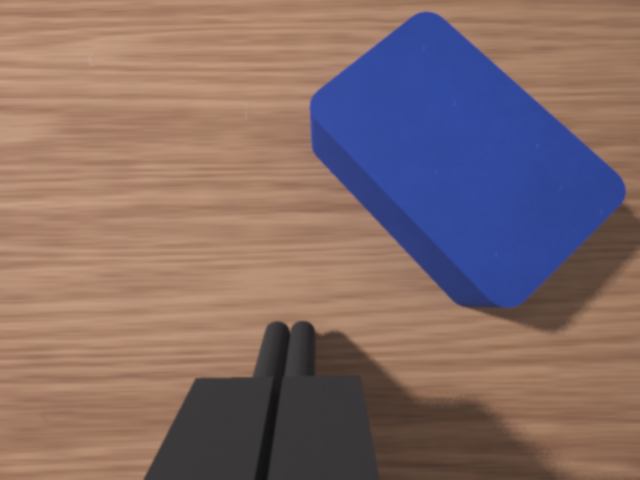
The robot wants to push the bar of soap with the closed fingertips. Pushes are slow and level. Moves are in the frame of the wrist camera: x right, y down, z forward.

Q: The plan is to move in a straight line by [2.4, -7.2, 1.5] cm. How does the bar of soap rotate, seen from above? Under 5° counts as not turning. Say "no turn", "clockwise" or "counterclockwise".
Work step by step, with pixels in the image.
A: The push goes from [290, 340] to [357, 141].
In the image, it goes mostly up.
The center of mass is at [447, 163]. Projected to the push's height, it's at [441, 169].
The push's line passes left of the center of mass.
Pushing up, left of the center of mass, turns it clockwise.
Answer: clockwise

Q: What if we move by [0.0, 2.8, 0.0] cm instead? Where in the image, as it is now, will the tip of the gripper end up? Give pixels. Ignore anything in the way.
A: [290, 422]
